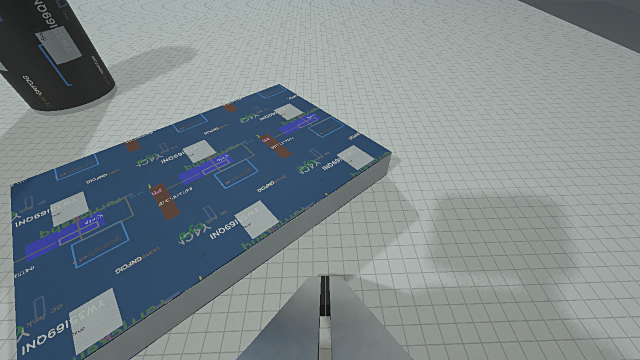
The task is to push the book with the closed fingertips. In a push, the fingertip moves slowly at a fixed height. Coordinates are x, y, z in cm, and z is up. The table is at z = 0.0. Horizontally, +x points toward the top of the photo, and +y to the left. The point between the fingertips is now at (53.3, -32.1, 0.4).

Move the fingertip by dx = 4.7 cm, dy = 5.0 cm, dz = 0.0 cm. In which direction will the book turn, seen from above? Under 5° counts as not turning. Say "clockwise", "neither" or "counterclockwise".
neither
